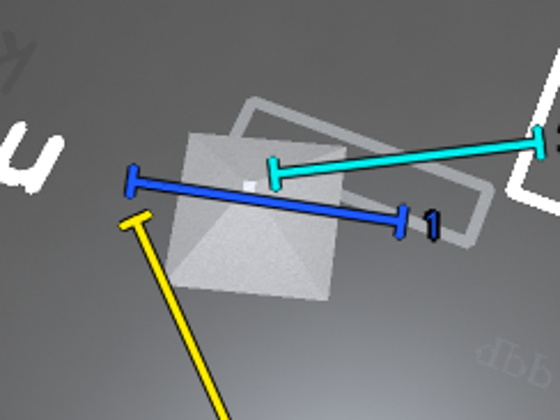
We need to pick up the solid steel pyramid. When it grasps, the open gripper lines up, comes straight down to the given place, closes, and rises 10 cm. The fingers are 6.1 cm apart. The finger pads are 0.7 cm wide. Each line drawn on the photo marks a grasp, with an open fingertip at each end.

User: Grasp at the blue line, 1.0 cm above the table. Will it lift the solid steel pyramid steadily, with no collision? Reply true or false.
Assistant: false
